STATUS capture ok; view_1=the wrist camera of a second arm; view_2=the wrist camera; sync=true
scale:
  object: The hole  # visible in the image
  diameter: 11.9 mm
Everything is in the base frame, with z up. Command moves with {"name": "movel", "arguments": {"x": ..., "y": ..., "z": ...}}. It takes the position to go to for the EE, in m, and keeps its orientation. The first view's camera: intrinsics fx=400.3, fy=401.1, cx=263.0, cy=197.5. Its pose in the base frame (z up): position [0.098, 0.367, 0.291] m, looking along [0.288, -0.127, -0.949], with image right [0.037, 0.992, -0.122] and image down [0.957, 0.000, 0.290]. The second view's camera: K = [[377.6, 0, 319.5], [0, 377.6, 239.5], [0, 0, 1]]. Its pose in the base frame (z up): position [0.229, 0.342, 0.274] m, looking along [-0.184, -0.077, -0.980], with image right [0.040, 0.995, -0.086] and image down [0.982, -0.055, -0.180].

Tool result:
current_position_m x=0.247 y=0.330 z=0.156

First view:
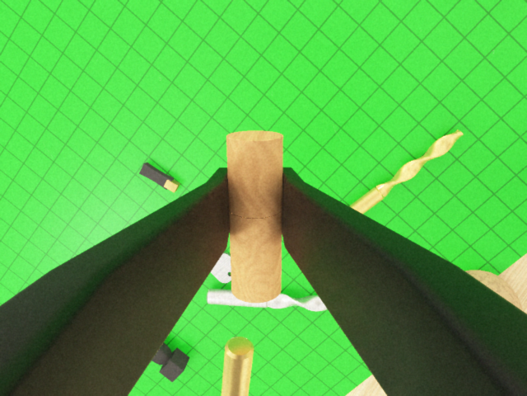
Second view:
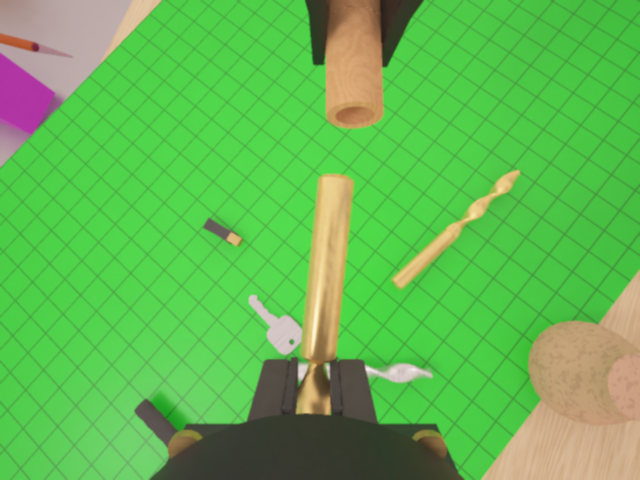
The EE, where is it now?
x=0.247 y=0.330 z=0.156
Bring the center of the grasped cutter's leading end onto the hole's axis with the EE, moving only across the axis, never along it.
{"name": "movel", "arguments": {"x": 0.247, "y": 0.336, "z": 0.151}}
